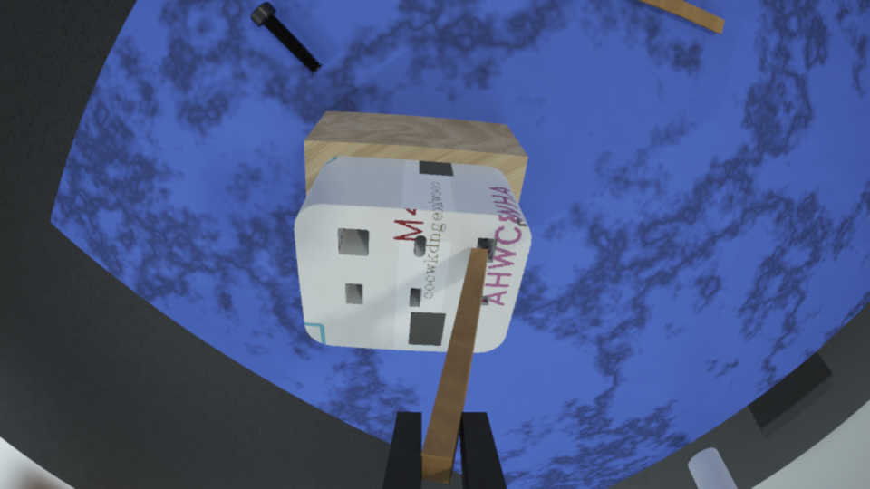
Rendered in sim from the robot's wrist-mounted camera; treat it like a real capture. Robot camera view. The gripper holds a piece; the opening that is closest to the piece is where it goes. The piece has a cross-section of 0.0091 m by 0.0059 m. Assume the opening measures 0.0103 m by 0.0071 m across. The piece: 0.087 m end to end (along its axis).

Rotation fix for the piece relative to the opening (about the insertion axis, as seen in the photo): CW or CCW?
CW
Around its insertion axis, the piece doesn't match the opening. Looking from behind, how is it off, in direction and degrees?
Counter-clockwise by 4.7°
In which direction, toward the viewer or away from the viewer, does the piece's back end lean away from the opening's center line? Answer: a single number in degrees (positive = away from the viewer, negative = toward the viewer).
-9.7
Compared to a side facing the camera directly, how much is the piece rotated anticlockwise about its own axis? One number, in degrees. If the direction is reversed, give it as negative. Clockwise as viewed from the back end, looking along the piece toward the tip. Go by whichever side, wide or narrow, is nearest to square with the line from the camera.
5.2
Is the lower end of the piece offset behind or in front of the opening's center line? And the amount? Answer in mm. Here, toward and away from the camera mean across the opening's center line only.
behind, 1.0 mm
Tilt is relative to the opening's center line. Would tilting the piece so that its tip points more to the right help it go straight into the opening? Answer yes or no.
no
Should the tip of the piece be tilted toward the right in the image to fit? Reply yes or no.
no
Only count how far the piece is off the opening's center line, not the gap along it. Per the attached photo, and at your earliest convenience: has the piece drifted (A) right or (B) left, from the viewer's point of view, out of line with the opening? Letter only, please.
B
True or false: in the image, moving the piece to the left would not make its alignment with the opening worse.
False
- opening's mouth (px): [485, 250]
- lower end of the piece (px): [478, 259]
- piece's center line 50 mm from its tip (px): [461, 349]
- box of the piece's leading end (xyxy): [469, 247, 488, 271]
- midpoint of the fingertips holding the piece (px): [441, 422]
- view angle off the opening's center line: 34.7 deg
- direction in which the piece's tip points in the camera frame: [0.18, -0.43, 0.88]
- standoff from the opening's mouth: 3.1 mm
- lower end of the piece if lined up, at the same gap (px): [486, 255]
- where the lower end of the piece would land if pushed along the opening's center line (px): [477, 254]
